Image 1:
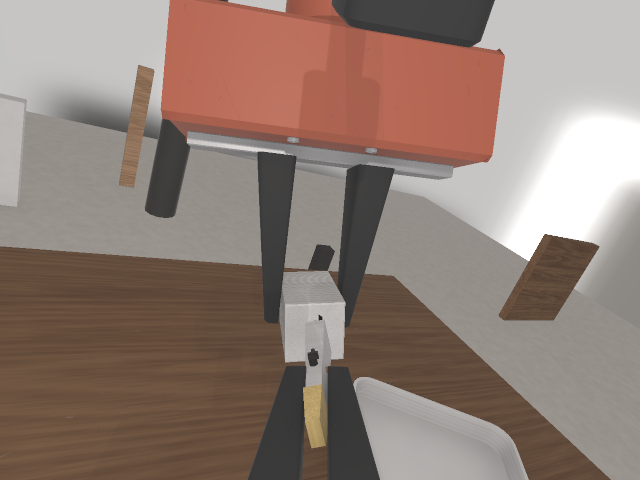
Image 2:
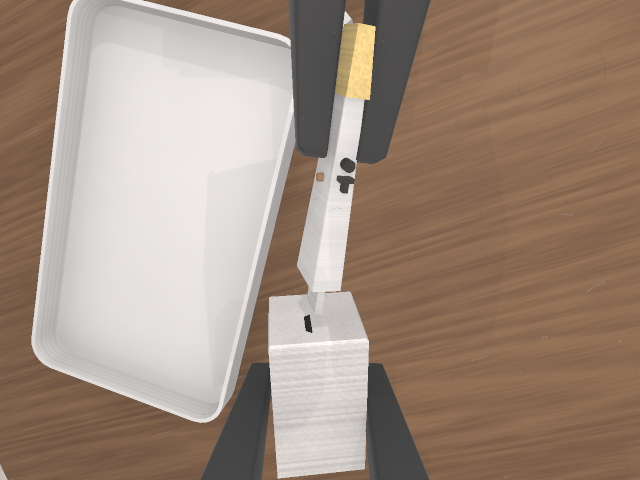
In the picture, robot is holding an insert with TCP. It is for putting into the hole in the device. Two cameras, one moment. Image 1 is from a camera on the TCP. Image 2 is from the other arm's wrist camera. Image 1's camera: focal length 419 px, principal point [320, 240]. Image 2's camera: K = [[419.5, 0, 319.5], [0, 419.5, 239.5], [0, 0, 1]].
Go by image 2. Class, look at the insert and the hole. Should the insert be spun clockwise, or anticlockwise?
clockwise
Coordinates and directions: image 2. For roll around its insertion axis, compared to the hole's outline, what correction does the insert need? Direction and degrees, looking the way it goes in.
Clockwise 13°
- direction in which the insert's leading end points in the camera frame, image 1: [0.01, -0.18, 0.98]
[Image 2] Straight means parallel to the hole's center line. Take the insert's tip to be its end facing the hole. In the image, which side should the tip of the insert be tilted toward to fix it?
Right
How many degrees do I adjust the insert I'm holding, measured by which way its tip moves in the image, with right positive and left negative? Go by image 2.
9°
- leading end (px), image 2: [313, 306]
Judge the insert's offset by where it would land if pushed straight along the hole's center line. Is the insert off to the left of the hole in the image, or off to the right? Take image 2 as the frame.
It's off to the right.
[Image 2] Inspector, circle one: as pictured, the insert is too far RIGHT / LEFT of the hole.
Right
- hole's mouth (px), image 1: [320, 324]
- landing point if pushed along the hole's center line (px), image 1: [316, 323]
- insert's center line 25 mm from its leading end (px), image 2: [327, 220]
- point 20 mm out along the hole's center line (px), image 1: [328, 346]
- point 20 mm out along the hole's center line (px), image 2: [305, 257]
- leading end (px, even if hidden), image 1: [318, 329]
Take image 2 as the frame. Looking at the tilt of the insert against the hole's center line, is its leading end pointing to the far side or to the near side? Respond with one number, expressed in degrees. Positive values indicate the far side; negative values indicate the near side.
2
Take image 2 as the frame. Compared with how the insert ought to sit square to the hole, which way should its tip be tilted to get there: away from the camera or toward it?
Toward it
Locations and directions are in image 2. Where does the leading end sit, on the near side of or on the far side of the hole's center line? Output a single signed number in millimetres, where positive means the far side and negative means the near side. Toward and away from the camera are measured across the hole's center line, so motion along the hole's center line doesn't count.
0
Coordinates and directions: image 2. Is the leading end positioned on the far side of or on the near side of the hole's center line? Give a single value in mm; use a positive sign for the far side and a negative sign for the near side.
0
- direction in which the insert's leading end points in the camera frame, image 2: [-0.15, 0.91, 0.39]
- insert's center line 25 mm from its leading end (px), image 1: [317, 356]
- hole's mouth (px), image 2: [307, 323]
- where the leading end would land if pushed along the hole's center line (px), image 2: [313, 324]
